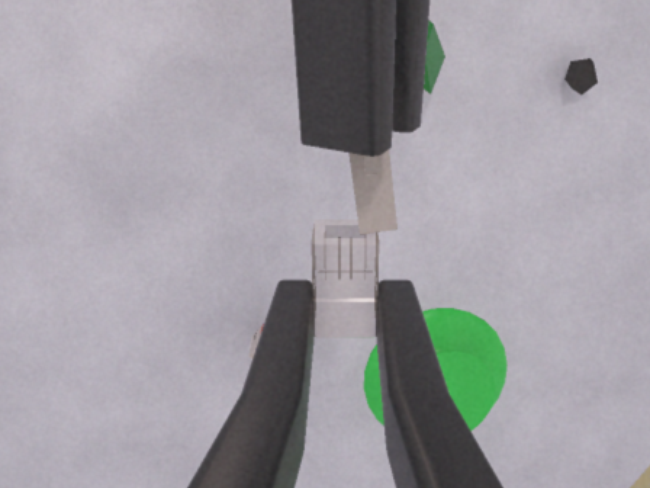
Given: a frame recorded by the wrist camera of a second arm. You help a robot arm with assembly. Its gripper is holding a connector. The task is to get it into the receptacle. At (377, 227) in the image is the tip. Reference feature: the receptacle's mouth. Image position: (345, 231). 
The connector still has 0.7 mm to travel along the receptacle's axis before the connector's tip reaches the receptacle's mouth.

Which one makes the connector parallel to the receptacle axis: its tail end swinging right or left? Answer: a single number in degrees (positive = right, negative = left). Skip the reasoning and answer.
8
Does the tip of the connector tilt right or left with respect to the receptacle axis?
Right
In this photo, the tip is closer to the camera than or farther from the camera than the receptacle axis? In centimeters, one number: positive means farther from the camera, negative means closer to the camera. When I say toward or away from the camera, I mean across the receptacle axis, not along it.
0.06
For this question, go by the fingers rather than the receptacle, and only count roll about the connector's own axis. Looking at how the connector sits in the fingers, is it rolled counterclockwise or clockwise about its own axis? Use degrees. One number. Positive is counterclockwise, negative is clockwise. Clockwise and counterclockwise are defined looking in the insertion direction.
30
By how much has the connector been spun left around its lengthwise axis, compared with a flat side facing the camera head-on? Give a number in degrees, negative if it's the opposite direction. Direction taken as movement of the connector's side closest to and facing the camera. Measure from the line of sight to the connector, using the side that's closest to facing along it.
-3
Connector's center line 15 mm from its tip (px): (369, 160)
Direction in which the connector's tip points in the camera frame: [0.13, 0.95, 0.28]
